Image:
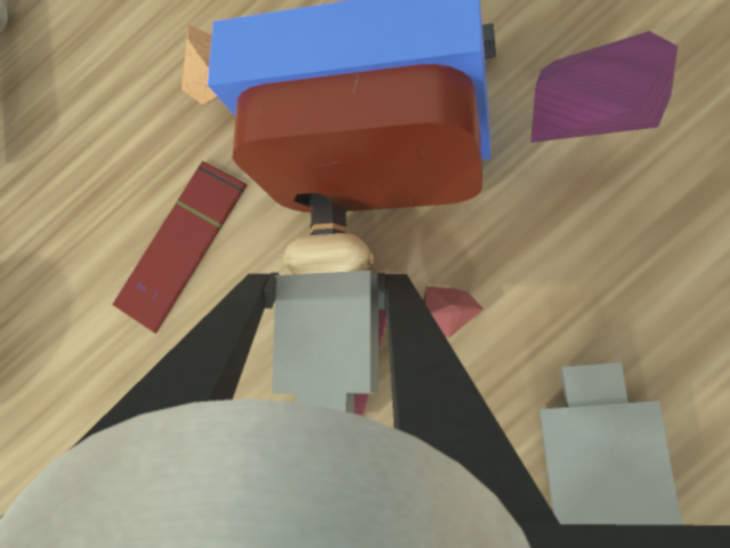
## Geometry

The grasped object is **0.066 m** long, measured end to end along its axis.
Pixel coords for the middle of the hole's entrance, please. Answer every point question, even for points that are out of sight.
(312, 200)
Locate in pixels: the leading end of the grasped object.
(328, 208)
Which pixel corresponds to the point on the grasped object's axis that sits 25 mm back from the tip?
(327, 288)
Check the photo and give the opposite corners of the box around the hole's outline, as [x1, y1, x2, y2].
[293, 192, 331, 206]
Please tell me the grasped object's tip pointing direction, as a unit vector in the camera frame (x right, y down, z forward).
[0.00, -0.98, 0.21]
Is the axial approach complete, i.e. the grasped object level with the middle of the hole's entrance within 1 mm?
No
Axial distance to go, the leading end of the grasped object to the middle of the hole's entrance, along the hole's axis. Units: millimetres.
3 mm
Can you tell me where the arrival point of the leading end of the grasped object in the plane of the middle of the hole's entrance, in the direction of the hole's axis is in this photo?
(328, 198)
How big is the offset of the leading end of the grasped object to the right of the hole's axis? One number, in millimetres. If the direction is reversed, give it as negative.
5
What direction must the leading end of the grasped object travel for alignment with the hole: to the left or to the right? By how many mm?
5 mm left
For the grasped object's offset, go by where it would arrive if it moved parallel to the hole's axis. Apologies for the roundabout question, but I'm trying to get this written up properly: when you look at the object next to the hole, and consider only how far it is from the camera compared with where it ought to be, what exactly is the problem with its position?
It's too close to the camera
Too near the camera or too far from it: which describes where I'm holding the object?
Too near the camera.
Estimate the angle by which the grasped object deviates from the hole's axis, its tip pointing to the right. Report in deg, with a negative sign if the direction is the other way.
-1.1
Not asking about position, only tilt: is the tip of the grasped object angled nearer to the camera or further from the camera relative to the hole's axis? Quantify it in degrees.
1.9 deg nearer
